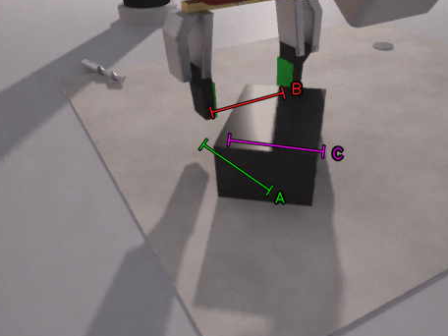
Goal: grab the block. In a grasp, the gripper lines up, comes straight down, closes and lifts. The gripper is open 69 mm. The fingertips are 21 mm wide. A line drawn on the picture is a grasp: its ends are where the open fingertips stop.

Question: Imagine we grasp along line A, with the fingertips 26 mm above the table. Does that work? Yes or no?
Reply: No
